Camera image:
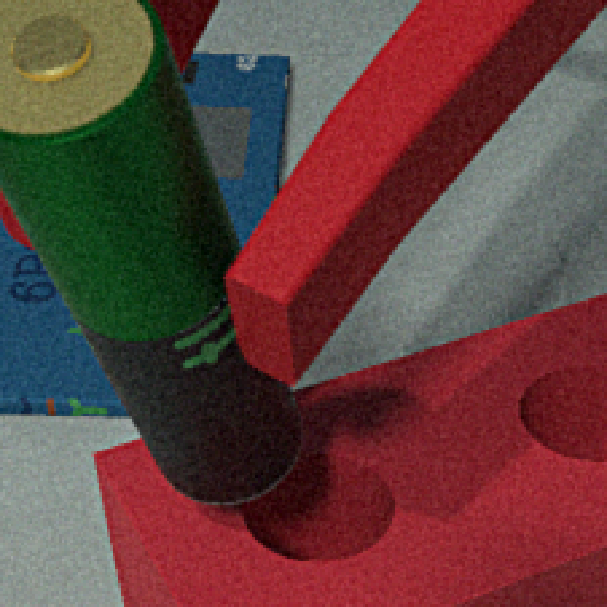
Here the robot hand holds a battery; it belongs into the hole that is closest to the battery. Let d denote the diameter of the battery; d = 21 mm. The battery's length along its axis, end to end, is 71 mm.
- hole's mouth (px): [318, 506]
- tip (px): [229, 440]
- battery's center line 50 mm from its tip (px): [119, 198]
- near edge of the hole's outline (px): [323, 562]
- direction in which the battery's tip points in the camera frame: [0.09, 0.38, 0.92]
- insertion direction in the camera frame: [-0.05, 0.63, 0.77]
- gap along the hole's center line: 11 mm
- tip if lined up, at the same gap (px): [316, 448]
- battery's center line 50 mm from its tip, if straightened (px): [196, 106]
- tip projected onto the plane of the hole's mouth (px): [235, 498]
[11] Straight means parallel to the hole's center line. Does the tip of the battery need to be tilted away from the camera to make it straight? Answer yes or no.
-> no
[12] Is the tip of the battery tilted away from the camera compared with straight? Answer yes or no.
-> yes
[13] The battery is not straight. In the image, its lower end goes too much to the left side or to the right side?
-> right
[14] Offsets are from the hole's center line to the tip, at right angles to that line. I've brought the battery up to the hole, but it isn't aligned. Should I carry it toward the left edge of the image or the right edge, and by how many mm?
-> The right edge, 12 mm
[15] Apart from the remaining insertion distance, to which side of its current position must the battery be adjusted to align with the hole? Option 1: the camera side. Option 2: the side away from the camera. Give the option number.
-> 1
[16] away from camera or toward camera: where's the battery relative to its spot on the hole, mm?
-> away from camera, 3 mm
